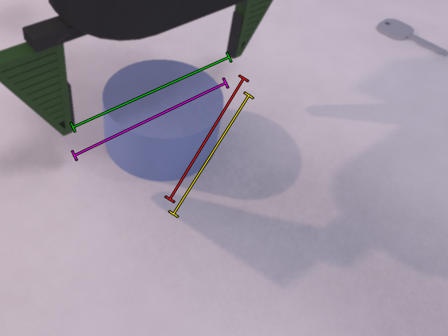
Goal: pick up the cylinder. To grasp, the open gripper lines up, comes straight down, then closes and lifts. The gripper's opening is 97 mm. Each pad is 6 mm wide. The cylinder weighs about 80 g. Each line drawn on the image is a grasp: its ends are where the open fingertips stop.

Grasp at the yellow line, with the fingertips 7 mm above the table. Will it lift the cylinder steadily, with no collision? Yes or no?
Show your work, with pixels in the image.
Open fingertips: [173, 213] and [248, 95]
Way in: clear.
The fingers overlap it by 24 mm from their tips.
They meet a corner or a slope.
That's too steep for friction to hold.
Answer: No
